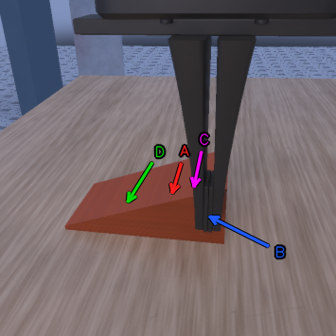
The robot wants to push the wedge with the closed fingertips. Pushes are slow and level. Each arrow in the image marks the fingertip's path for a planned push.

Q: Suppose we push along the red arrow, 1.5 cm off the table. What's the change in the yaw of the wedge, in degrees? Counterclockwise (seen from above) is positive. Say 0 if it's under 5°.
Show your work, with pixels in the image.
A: The push goes from [181, 163] to [172, 192].
In the image, it goes mostly down.
The center of mass is at [171, 197].
The push's line passes through the center of mass.
Pushing down, through the center of mass, slides it with almost no turn.
Answer: 0
